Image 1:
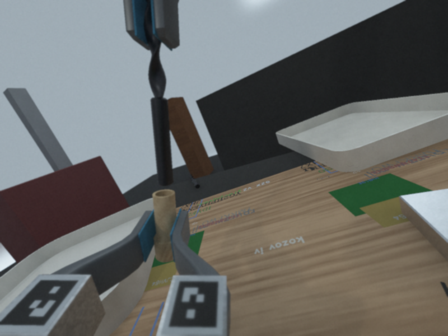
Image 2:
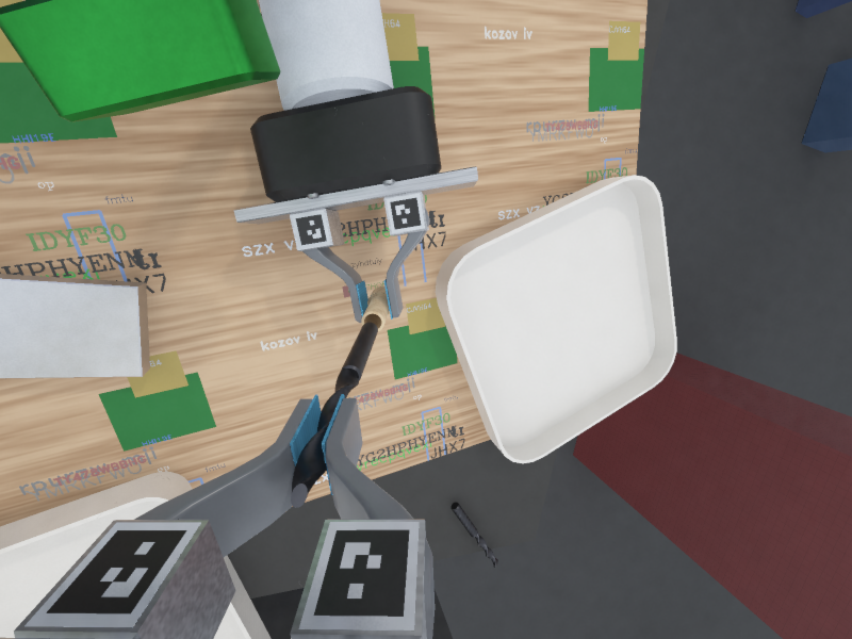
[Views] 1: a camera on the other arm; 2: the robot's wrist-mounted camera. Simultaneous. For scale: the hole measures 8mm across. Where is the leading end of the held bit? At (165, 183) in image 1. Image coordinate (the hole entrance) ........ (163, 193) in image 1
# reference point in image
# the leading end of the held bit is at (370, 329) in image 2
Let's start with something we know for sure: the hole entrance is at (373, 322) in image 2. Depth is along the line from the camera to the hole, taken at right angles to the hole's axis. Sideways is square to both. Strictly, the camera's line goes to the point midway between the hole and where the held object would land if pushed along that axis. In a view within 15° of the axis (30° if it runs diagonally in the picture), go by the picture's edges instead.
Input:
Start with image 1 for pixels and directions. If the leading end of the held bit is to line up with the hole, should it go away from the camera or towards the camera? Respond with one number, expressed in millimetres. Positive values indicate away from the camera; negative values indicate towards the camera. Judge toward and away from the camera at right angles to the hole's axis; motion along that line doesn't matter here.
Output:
-1
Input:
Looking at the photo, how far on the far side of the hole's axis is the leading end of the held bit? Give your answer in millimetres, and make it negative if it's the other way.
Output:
1
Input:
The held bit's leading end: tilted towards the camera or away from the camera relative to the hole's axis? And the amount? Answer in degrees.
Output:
0.0°
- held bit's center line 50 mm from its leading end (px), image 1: (156, 72)
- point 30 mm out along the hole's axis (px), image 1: (158, 130)
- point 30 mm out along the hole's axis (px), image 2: (359, 352)
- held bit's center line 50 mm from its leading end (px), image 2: (342, 393)
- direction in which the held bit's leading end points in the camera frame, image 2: [0.03, -0.36, 0.93]
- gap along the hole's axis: 4 mm
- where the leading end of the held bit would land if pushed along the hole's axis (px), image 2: (371, 325)
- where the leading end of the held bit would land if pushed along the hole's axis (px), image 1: (166, 192)
